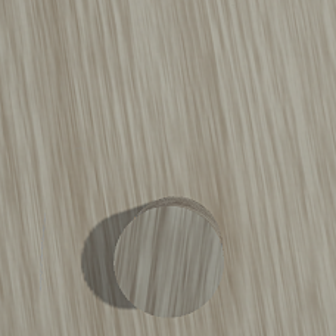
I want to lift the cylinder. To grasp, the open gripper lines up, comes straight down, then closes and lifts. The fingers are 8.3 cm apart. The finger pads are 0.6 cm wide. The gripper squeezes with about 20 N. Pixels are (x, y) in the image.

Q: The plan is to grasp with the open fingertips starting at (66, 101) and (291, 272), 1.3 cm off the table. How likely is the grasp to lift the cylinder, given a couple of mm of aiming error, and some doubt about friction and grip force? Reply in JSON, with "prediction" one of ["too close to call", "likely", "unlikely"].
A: {"prediction": "unlikely"}
